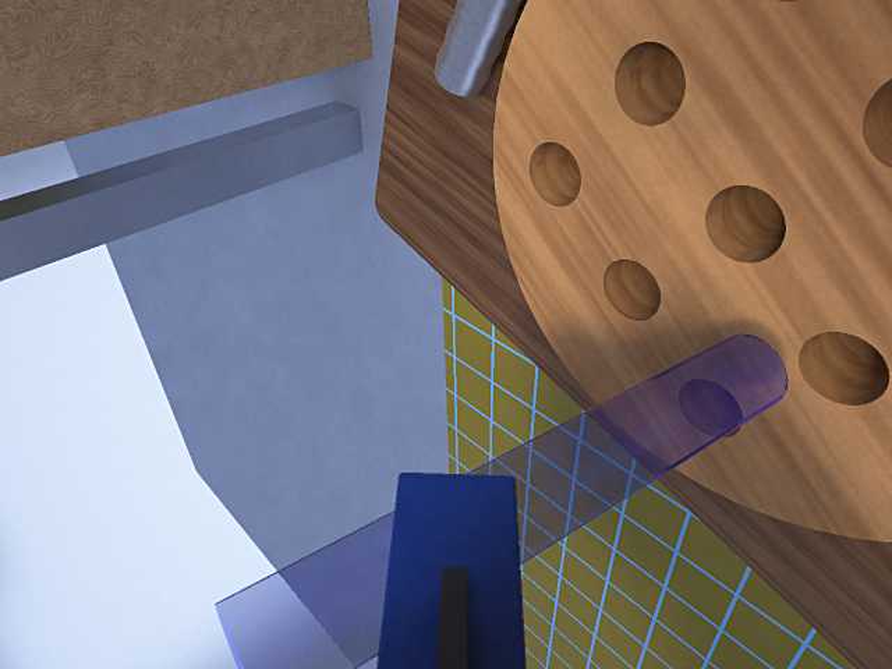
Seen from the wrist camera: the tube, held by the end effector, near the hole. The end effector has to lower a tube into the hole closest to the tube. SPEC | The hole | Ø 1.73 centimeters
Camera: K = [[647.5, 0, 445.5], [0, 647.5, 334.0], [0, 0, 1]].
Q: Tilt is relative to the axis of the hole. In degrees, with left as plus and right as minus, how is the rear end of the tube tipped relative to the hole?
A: +9°

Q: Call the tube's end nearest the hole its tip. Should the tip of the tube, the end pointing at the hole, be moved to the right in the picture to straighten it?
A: No

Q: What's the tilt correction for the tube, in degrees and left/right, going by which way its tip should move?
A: 9° left

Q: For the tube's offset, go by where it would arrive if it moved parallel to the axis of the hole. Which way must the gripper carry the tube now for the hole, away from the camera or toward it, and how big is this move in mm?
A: Toward the camera, 3.2 mm.

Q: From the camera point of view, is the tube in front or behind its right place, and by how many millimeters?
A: Behind, 3.2 mm

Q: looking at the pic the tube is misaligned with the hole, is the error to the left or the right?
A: to the left

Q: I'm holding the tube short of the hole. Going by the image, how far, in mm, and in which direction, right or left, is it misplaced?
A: 12.2 mm, left
